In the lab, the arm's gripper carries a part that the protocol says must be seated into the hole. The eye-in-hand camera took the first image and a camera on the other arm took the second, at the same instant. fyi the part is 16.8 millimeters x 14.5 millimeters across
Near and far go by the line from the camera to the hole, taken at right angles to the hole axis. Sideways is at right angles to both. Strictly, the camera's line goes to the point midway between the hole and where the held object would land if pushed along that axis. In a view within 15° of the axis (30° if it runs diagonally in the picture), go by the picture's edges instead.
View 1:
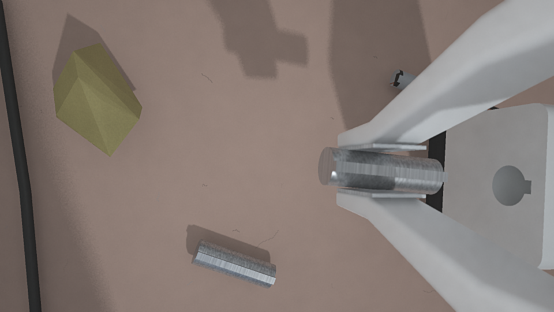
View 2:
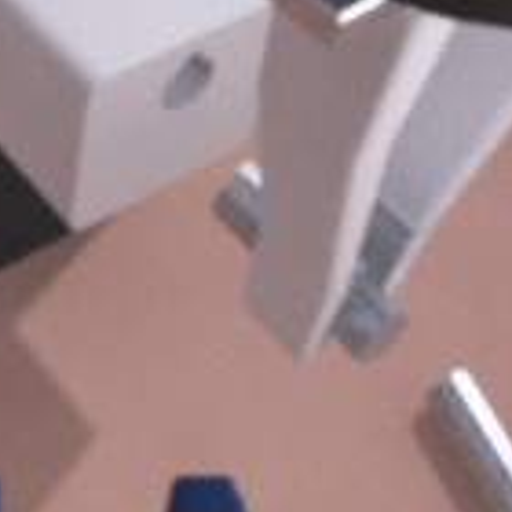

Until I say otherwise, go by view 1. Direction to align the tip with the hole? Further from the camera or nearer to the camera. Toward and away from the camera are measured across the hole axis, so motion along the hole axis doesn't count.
nearer

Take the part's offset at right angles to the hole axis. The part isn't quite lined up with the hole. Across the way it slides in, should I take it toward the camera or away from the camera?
toward

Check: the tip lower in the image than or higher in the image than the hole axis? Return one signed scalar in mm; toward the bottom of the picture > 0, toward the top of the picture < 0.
-2

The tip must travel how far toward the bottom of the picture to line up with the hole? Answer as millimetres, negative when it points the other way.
2

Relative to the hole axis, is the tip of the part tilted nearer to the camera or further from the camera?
further

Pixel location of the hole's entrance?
[508, 185]

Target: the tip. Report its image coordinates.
[431, 176]

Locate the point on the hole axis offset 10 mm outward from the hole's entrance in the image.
[486, 184]

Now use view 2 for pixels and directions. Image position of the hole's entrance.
[187, 84]

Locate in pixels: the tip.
[237, 192]

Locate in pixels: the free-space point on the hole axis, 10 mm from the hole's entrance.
[215, 110]

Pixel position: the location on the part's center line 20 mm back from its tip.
[295, 251]

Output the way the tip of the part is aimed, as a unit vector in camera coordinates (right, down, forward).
[-0.53, -0.61, 0.59]

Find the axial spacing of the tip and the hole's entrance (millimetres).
23 mm

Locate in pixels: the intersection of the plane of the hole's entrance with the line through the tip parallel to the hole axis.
[172, 129]

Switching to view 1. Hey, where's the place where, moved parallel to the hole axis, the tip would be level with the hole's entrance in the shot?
[479, 179]
